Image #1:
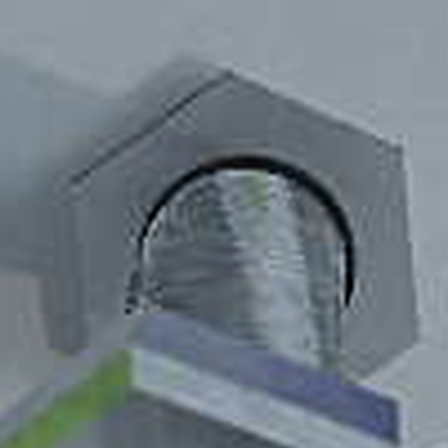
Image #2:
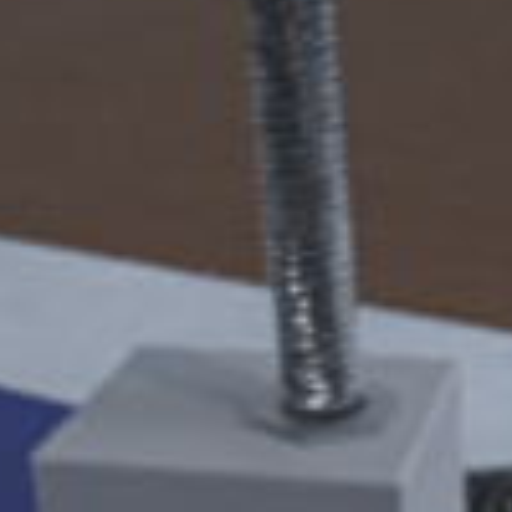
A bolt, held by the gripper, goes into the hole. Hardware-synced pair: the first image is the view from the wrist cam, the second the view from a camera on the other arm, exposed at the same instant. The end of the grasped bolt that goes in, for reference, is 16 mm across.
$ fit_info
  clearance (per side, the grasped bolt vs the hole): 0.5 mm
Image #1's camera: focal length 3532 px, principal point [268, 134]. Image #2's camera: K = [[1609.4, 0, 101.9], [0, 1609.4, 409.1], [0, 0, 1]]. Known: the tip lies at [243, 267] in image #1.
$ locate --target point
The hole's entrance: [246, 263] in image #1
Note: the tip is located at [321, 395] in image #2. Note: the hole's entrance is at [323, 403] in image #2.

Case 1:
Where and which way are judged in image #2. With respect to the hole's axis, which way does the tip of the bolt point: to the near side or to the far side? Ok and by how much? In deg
1° to the near side
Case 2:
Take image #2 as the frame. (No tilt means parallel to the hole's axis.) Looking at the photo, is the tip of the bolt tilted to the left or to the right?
To the right.
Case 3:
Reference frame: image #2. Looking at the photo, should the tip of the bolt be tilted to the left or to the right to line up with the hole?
To the left.
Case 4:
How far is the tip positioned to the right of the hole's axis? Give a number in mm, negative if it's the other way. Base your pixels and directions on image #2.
0
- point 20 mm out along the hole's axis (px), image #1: [246, 318]
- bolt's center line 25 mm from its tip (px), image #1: [230, 336]
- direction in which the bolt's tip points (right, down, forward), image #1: [0.03, -0.15, 0.99]
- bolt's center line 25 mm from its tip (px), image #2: [310, 270]
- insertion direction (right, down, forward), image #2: [0.10, 0.92, 0.39]
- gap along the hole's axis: 2 mm
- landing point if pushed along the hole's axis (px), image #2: [322, 403]
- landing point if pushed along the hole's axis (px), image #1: [243, 263]
